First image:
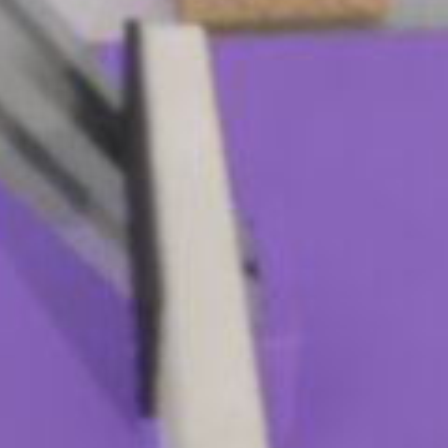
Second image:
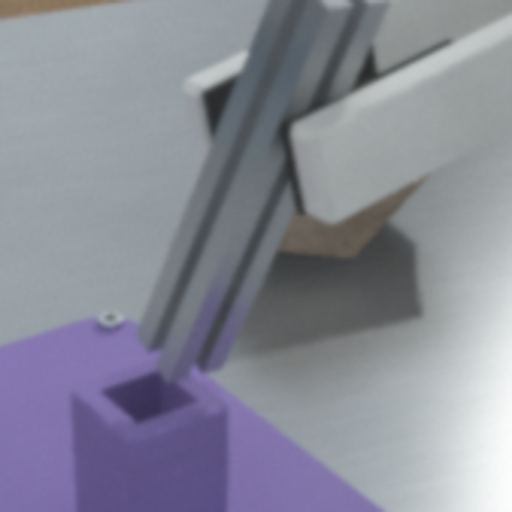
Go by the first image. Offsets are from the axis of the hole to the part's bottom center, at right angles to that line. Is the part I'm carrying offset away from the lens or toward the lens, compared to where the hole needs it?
It's offset toward the lens.
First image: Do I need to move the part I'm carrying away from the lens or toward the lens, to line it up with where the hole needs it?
I need to move it away from the lens.
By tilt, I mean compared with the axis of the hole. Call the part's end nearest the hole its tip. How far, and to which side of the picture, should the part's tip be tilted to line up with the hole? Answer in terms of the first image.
22° to the left
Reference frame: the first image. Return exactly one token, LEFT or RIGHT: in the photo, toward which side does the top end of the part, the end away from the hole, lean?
LEFT
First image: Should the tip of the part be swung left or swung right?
It should be swung left.
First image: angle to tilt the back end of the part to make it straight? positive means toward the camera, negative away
-8°
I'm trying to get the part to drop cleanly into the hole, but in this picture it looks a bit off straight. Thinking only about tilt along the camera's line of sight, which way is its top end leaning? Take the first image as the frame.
Toward the camera
